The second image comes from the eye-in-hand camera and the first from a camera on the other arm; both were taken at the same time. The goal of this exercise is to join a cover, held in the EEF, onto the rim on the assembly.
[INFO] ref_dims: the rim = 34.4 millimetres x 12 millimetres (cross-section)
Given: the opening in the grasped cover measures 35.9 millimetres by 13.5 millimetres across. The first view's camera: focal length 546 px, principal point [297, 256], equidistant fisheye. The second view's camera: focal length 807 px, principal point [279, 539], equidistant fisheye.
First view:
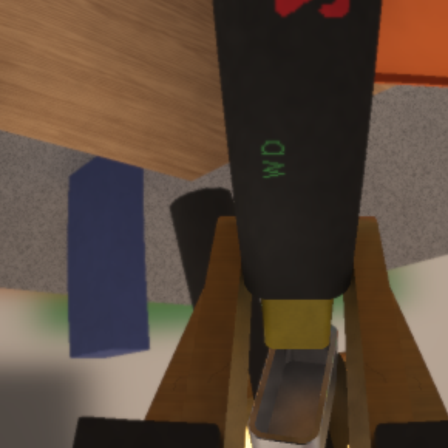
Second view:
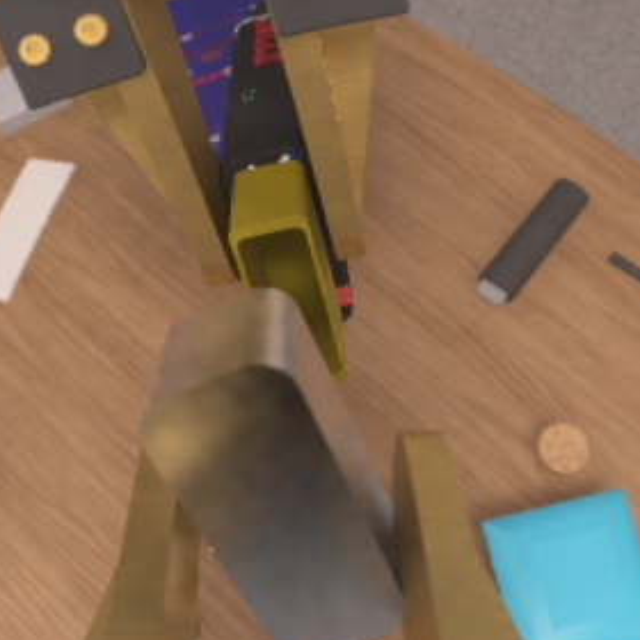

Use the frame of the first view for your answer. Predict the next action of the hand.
Swing the cover's tail end 12° away from the viewer, pivoting on its leading end. Roll it 10° clockwise, as seen from its tail end. Shift the cover 5.8 mm away from the viewer. Then slide it straight on.
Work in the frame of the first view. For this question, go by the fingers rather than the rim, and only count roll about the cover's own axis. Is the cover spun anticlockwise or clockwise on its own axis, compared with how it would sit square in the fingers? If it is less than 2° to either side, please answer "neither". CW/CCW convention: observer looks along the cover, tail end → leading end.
anticlockwise
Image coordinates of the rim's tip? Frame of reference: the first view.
[297, 274]
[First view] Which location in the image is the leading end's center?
[296, 375]
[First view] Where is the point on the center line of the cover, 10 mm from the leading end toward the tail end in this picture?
[297, 399]
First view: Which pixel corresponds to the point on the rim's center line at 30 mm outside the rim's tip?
[297, 348]
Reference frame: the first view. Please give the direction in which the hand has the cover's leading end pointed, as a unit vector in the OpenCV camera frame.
[-0.03, -0.78, -0.62]
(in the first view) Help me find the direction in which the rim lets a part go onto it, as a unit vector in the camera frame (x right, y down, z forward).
[0.00, -0.63, -0.78]
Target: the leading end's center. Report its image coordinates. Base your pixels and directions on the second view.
[285, 434]
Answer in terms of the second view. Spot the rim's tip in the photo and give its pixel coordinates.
[292, 310]
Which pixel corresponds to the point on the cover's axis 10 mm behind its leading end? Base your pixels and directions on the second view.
[285, 482]
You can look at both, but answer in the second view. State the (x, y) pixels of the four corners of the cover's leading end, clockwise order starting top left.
[150, 331], [283, 275], [400, 525], [287, 562]
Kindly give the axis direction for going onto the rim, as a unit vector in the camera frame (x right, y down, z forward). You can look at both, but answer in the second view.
[-0.01, -0.80, 0.60]
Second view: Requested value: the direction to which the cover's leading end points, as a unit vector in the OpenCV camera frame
[0.01, -0.65, 0.76]
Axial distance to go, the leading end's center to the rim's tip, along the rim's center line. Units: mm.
33.4 mm
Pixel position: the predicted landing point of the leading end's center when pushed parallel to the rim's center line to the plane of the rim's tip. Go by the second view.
[282, 282]
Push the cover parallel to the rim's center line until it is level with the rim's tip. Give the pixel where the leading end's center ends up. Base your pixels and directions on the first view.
[295, 298]
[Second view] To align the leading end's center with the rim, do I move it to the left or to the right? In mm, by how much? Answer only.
1.5 mm right
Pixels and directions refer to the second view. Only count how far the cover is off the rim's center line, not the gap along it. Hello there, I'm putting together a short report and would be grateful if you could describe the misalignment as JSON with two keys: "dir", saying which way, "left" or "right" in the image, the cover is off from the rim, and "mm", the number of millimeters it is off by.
{"dir": "left", "mm": 1.5}
